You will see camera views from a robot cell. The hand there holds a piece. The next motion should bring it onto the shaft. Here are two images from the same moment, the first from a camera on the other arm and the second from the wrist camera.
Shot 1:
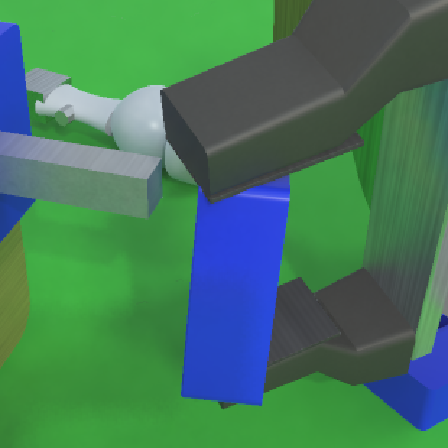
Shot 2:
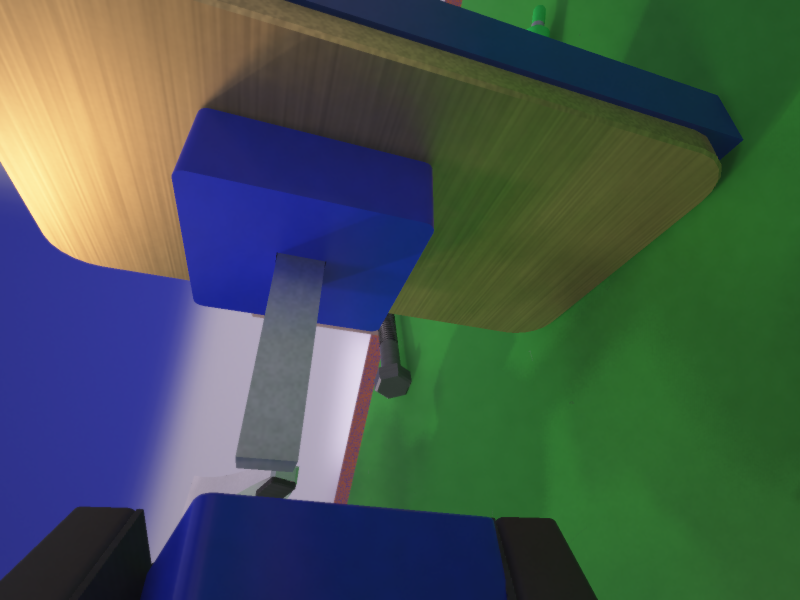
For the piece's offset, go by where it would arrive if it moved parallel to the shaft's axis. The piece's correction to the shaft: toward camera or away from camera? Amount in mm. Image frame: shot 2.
Toward camera, 6 mm.
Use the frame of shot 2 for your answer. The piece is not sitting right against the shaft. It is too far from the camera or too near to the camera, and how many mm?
Too far from the camera, by 6 mm.
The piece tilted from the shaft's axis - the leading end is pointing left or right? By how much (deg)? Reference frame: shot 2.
Left, 3°
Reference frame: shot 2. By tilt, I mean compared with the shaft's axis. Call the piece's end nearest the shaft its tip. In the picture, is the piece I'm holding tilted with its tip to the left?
Yes
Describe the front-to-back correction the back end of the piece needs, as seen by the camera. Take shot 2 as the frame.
Leaning away from the camera
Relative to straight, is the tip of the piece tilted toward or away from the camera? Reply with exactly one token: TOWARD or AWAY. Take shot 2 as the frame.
AWAY
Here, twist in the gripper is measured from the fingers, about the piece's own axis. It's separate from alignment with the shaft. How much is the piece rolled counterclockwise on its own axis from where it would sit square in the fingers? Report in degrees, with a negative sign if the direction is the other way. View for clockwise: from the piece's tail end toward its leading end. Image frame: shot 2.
-27
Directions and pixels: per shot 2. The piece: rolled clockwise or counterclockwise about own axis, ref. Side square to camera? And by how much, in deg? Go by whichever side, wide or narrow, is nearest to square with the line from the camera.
Clockwise, 20°
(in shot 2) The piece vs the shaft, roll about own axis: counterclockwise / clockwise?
Clockwise
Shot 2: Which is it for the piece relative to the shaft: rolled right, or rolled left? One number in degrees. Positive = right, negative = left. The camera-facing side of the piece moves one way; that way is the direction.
13
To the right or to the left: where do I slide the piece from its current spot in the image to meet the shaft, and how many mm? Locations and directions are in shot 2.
To the left, 8 mm
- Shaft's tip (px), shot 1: [155, 188]
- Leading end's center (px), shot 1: [197, 253]
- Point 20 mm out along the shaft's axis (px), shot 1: [261, 206]
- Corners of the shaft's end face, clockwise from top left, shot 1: [161, 157], [162, 196], [148, 219], [147, 179]
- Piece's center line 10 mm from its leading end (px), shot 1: [252, 259]
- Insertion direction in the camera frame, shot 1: [-0.96, -0.19, 0.18]
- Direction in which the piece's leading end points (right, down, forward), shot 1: [-0.99, -0.11, 0.00]
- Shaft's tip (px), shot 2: [265, 464]
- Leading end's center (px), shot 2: [311, 548]
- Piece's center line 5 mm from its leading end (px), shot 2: [309, 589]
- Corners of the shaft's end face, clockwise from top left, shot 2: [235, 456], [298, 461], [292, 472], [236, 468]
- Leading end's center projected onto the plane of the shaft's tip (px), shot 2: [319, 476]
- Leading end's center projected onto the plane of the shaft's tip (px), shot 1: [145, 243]
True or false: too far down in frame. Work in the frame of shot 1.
True
